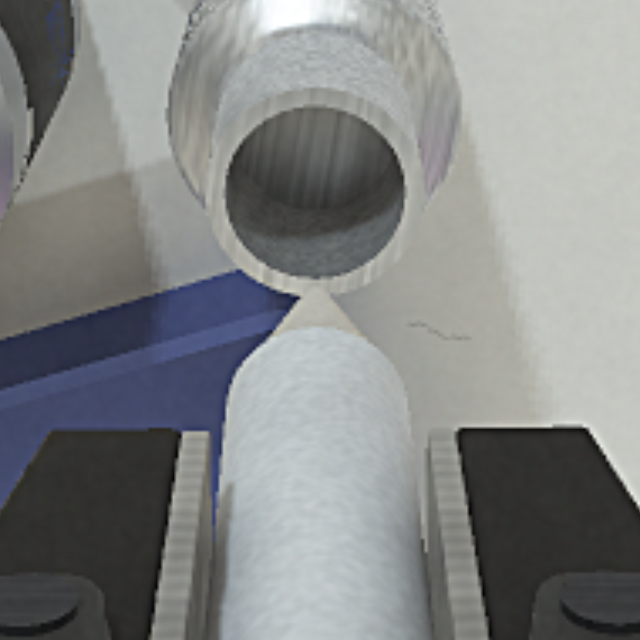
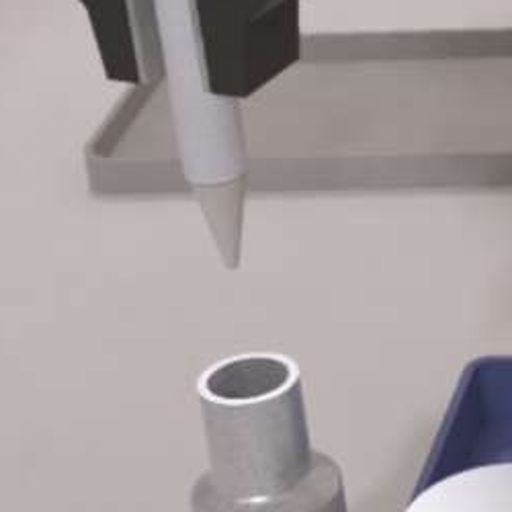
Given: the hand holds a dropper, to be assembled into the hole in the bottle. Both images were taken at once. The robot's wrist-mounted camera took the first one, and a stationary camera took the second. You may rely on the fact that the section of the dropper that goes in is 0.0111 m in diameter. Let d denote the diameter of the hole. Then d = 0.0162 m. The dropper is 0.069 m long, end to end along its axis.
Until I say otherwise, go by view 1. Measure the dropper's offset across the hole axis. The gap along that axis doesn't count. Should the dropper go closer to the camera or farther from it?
Closer
